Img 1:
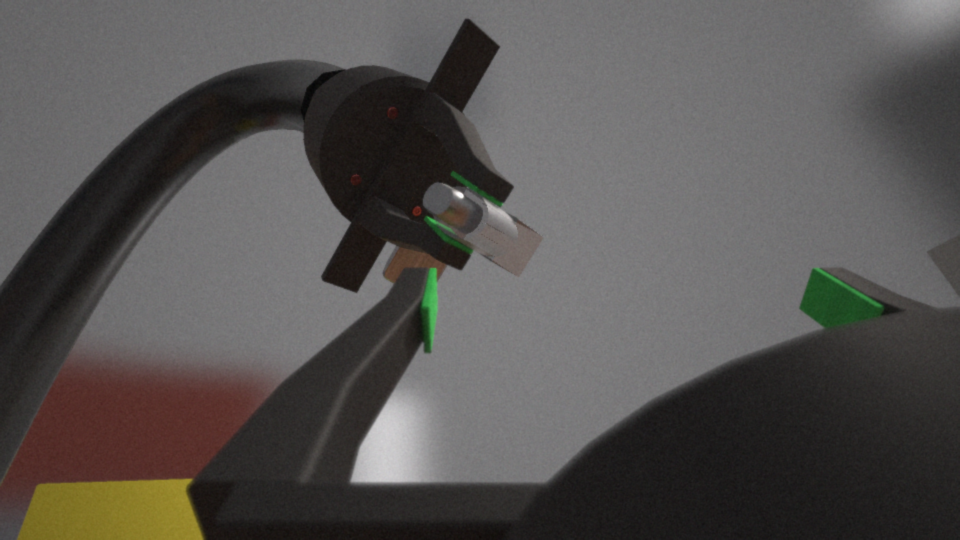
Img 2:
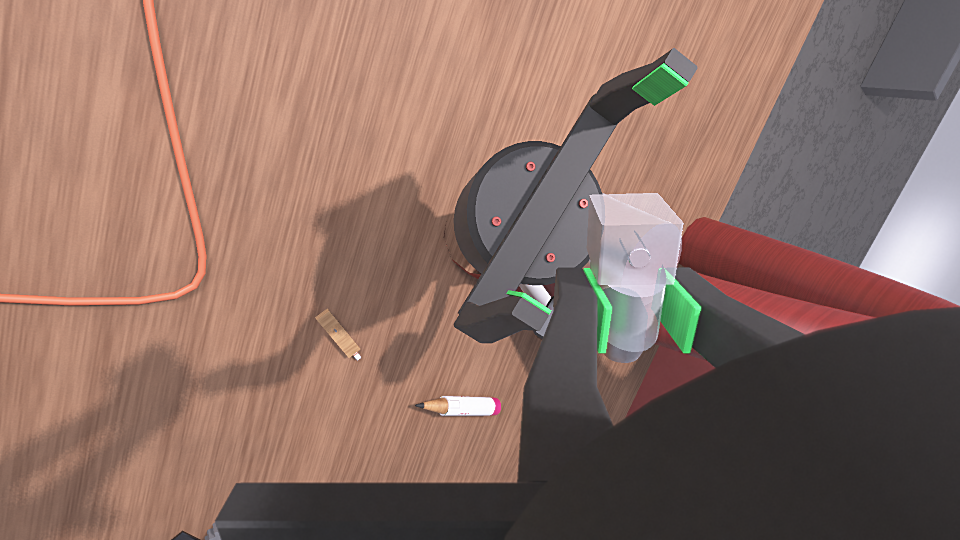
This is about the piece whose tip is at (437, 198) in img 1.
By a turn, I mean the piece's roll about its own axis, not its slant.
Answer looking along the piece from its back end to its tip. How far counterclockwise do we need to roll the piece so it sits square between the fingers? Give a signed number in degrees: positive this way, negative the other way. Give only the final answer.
5
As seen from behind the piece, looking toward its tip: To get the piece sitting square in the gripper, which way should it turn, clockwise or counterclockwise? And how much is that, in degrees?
Counterclockwise, 5 deg
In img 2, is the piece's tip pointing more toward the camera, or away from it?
Away
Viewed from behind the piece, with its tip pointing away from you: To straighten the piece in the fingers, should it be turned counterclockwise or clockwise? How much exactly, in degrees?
Counterclockwise, 5 deg
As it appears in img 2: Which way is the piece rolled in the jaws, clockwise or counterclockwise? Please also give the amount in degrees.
Clockwise, 5 deg
